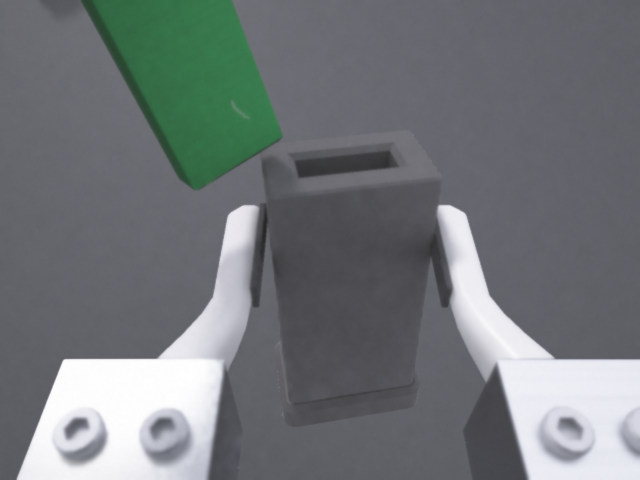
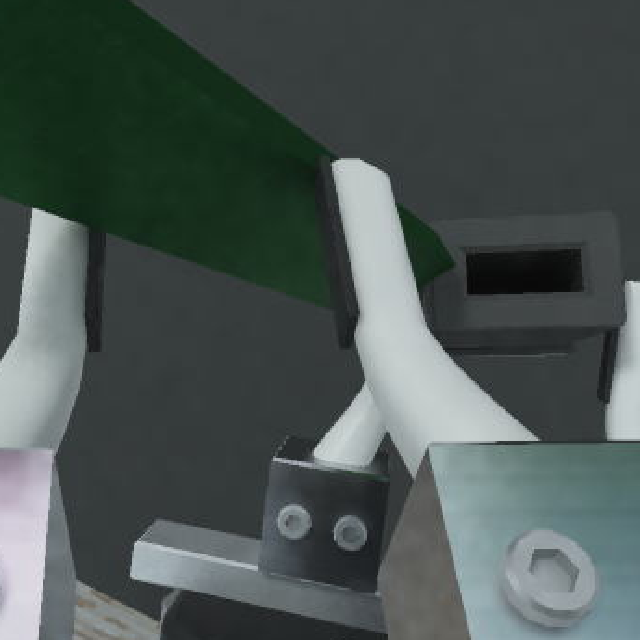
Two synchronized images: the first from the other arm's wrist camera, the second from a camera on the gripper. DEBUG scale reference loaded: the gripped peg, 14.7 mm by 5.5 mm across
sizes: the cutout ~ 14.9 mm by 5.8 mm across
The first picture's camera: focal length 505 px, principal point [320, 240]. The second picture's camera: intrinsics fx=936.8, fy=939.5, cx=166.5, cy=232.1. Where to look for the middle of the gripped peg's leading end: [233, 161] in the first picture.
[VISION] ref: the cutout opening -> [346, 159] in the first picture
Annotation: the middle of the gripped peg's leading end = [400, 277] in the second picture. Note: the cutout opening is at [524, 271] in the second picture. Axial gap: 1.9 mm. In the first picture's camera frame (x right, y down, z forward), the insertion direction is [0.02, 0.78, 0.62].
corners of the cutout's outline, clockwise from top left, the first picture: [293, 155], [390, 145], [401, 163], [298, 175]
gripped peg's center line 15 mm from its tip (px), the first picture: [185, 57]
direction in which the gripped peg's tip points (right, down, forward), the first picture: [0.29, 0.75, 0.60]
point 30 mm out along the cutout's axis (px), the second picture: [556, 234]
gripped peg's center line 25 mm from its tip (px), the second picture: [338, 245]
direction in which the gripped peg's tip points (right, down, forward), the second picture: [0.49, 0.19, 0.85]
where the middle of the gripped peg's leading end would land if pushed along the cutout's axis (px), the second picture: [400, 278]
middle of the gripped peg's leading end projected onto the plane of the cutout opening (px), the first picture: [234, 172]

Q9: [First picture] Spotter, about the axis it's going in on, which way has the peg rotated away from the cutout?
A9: Counterclockwise

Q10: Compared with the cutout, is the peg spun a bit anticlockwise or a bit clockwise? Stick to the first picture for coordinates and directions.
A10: anticlockwise

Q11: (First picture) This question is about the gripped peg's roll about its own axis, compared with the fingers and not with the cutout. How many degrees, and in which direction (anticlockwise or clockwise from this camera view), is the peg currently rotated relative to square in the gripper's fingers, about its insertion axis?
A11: 26°, anticlockwise

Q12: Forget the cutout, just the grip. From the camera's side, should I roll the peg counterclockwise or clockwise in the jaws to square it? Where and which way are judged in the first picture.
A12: clockwise

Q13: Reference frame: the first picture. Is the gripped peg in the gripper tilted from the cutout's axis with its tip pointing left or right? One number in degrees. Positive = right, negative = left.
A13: 15

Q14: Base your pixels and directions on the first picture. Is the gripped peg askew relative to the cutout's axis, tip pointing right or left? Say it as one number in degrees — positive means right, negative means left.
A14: 15

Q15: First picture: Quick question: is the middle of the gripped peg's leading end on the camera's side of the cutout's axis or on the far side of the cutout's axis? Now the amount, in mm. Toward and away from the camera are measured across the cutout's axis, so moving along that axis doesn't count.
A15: 2 mm to the camera's side

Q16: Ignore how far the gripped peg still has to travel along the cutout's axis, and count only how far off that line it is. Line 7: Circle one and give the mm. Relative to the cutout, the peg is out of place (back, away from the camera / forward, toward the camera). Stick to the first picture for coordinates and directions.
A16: Forward, toward the camera, 2 mm

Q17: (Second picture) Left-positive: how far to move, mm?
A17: -16 mm
